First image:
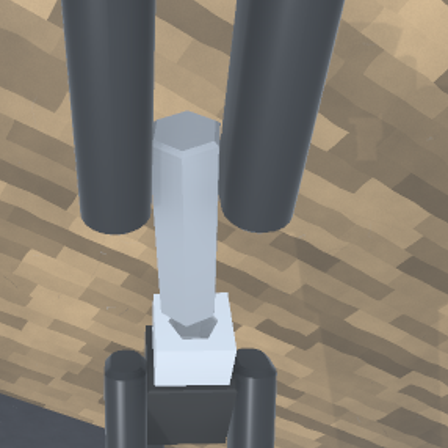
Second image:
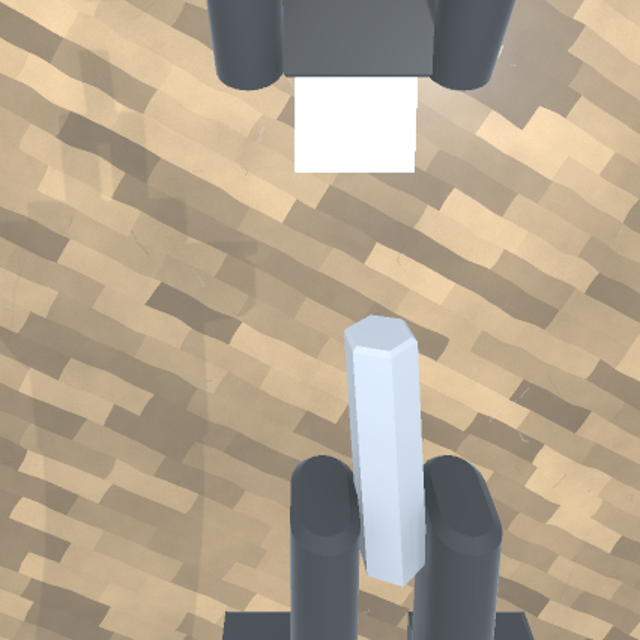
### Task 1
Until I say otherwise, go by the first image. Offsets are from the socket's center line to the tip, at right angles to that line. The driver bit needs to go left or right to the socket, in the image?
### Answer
Right

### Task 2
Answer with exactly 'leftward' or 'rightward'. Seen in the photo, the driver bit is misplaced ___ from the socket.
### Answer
leftward

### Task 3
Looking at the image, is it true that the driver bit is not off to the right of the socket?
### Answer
Yes

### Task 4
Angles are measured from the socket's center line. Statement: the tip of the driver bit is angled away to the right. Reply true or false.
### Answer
true

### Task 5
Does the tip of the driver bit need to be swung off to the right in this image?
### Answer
No.

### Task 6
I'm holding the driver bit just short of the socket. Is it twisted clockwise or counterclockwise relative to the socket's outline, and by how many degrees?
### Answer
Counterclockwise, 21 degrees.

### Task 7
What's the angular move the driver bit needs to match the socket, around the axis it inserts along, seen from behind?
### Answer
21 degrees clockwise

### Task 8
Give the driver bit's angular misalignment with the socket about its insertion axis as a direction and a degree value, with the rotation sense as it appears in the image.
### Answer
anticlockwise 21 deg

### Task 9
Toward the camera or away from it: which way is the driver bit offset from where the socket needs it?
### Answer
Toward
